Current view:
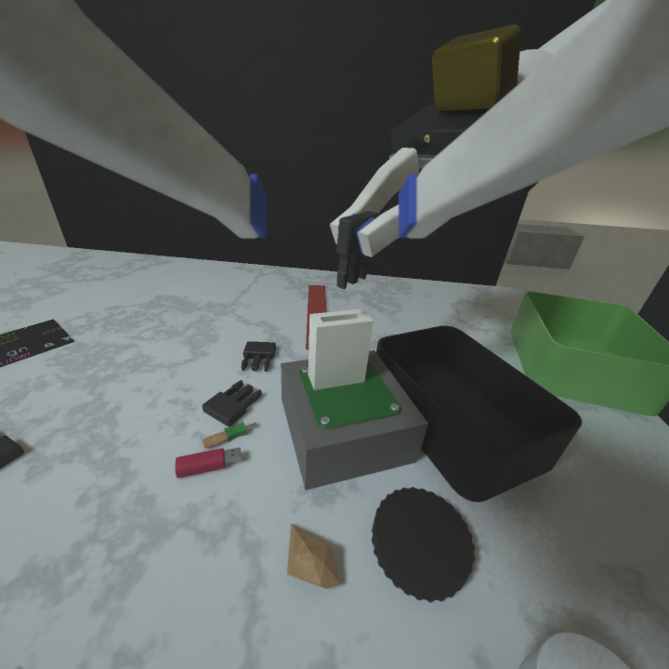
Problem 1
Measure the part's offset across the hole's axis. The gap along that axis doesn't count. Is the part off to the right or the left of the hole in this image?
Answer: The right

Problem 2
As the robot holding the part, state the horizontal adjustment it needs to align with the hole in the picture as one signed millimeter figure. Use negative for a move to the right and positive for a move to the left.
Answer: +5.0 mm

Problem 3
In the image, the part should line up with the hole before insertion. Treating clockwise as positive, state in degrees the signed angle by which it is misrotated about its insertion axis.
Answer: -34°

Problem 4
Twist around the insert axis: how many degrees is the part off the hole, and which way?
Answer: 34°, counterclockwise

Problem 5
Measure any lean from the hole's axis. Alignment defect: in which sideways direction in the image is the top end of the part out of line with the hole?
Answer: Right

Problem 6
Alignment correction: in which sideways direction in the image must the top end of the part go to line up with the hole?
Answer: Left

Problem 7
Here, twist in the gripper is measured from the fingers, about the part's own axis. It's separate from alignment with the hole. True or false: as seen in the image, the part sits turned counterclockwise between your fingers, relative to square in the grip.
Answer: True
